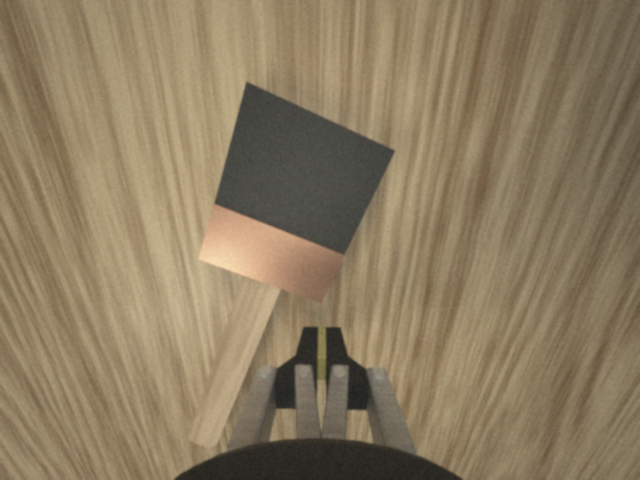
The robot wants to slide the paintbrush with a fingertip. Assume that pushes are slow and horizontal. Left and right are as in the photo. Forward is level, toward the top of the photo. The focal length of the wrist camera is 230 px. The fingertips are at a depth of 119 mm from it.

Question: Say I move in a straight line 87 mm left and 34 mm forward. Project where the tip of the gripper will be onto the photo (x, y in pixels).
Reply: [138, 278]

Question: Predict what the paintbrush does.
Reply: It slides, and turns clockwise by about 45° (seen from above).

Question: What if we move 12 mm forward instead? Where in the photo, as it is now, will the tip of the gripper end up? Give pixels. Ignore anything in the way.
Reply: [321, 316]

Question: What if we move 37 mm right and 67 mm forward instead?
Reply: [410, 209]
